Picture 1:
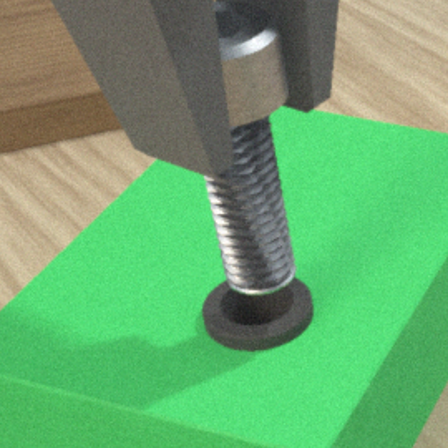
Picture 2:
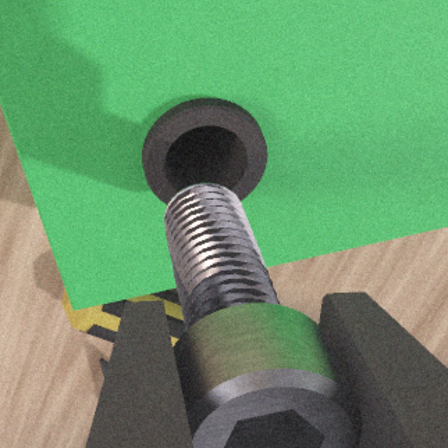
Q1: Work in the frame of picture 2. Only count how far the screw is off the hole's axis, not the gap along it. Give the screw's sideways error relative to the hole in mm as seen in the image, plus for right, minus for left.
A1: -2.3 mm

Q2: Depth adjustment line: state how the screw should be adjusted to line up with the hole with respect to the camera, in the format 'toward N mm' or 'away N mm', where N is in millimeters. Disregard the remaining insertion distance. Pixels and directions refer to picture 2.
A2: toward 2.8 mm

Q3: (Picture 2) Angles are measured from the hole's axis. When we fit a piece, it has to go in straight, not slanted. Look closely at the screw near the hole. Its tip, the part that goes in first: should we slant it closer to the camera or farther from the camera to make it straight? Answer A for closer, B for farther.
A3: A

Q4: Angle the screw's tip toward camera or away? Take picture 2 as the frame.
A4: toward

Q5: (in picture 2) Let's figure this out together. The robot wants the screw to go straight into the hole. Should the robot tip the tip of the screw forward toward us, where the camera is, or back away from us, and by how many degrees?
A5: Forward toward us, 2 degrees.
